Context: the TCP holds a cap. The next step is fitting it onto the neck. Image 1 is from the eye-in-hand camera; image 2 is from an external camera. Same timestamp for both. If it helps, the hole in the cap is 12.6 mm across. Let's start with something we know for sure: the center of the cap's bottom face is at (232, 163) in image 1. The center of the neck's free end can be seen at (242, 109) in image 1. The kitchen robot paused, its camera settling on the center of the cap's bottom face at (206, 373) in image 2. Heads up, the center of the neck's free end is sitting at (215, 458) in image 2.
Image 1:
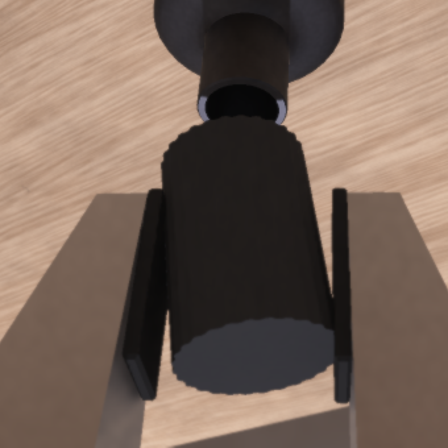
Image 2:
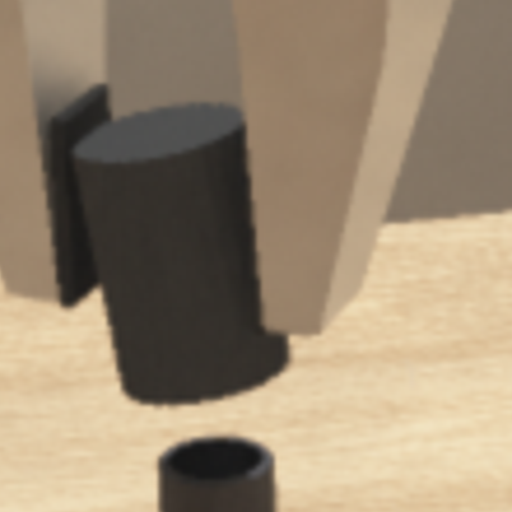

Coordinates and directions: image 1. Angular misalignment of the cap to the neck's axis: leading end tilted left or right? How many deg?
Left, 9°
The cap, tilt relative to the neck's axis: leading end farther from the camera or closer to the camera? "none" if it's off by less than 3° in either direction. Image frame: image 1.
none
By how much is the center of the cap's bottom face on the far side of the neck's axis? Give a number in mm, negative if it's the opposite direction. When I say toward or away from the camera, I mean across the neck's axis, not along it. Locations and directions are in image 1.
-2
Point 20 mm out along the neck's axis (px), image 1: (232, 237)
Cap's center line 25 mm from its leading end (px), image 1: (256, 352)
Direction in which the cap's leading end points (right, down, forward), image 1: [-0.13, -0.76, 0.64]
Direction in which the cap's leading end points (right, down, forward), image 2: [0.21, 0.91, 0.36]
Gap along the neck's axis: 11 mm
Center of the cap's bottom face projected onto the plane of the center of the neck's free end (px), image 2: (210, 467)
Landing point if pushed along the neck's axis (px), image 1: (238, 99)
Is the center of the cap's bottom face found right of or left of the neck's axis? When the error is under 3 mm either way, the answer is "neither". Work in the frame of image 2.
neither
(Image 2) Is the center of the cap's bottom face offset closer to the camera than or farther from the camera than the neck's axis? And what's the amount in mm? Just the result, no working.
Closer, 2 mm
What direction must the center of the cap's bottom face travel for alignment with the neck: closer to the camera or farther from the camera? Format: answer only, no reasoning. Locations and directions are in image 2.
Farther
